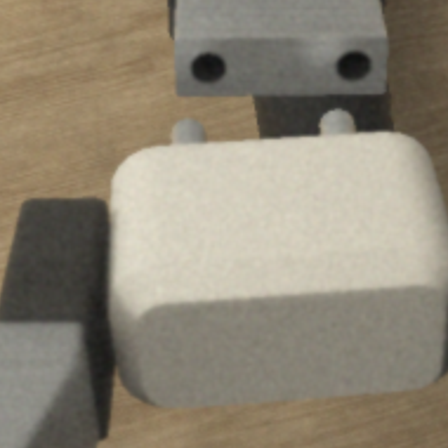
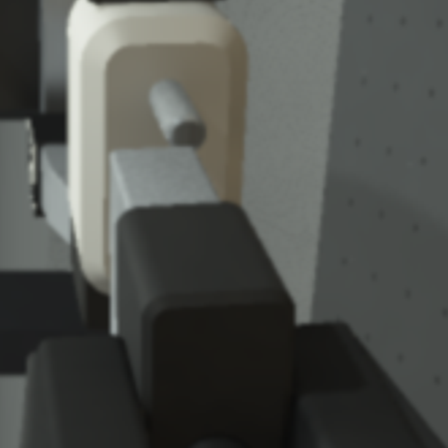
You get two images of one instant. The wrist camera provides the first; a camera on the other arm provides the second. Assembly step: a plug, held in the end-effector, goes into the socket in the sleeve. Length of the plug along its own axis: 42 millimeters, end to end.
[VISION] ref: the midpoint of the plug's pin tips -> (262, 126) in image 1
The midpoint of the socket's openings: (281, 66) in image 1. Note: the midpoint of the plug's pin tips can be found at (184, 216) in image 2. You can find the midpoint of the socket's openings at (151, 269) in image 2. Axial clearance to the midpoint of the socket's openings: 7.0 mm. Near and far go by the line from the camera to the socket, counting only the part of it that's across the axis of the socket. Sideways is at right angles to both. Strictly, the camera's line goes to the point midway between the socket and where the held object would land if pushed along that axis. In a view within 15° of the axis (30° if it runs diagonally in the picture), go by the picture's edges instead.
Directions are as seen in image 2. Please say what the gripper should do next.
Swing the plug's tail end 3° nearer to the camera, pivoting on its tip. Shift the plug 5.3 mm to the left and 1.0 mm further from the camera. Then push it straight in.
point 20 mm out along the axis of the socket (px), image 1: (287, 151)
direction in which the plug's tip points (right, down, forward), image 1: [-0.14, -0.56, 0.82]
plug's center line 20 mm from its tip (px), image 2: (159, 157)
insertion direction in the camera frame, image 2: [0.03, 0.39, -0.92]
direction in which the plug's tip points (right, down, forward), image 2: [0.01, 0.35, -0.94]
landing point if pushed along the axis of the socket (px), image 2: (196, 245)
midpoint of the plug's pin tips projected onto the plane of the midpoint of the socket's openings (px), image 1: (261, 97)
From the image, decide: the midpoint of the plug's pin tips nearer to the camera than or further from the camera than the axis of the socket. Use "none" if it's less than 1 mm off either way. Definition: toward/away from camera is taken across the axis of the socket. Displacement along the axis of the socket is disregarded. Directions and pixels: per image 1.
further
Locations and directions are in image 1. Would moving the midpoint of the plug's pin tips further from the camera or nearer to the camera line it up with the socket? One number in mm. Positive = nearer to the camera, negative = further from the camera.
+4.5
